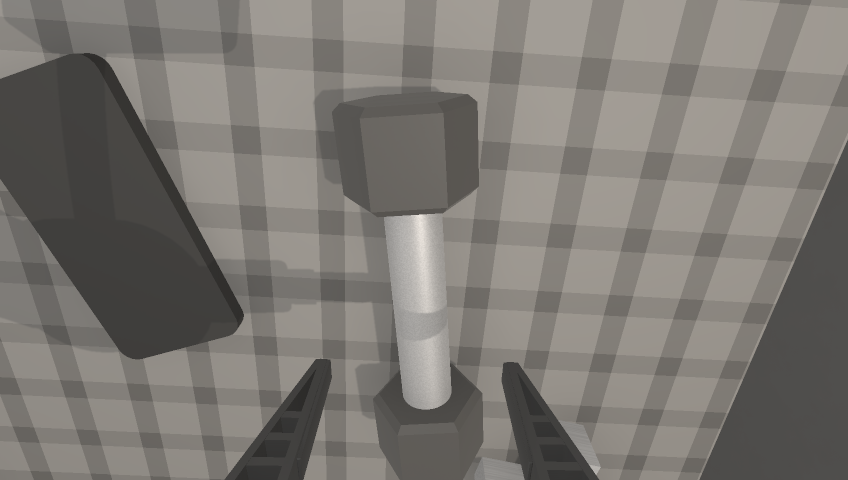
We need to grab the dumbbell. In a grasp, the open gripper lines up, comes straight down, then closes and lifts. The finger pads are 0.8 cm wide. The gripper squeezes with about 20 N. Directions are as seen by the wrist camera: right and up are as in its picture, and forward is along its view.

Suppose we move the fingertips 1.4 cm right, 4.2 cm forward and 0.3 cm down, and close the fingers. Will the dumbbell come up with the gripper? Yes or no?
No

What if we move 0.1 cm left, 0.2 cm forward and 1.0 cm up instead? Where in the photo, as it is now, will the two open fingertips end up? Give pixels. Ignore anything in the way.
(329, 339) and (497, 342)

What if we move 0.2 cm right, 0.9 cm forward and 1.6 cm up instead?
(341, 320) and (503, 323)

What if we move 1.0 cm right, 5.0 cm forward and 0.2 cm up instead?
(374, 333) and (504, 336)

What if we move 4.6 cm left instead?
(205, 368) and (376, 371)

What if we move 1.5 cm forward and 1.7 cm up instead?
(339, 314) and (495, 317)

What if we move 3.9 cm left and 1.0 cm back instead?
(209, 376) and (391, 380)

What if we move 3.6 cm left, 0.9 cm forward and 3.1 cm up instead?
(243, 280) and (405, 283)

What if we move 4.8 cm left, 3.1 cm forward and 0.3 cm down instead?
(234, 354) and (377, 357)
